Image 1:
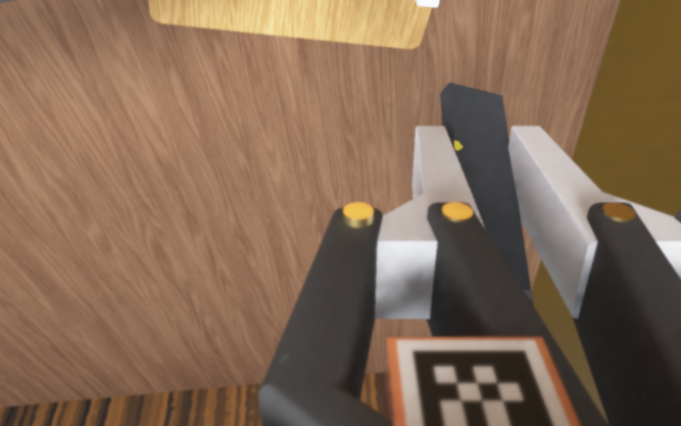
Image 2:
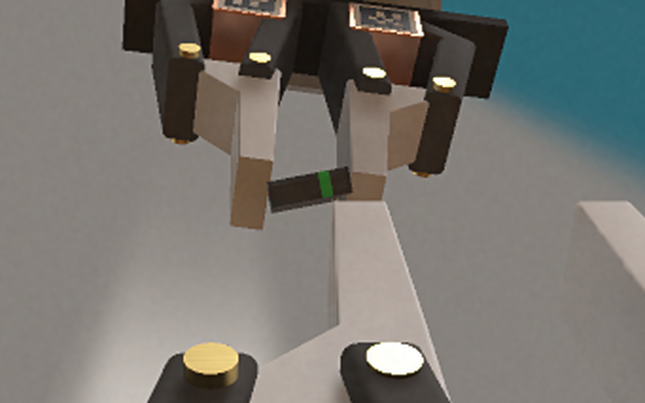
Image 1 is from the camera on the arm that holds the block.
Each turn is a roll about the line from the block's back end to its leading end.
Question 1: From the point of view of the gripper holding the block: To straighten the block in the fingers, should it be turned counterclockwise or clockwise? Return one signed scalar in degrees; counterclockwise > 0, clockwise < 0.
19
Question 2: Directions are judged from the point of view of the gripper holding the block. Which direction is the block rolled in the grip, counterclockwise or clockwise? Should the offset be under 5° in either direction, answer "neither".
Clockwise
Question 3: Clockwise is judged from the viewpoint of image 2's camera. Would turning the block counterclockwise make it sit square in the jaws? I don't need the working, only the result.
No
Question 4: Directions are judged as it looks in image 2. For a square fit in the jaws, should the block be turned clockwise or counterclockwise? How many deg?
Clockwise, 19°
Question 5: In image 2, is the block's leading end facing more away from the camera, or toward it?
Toward
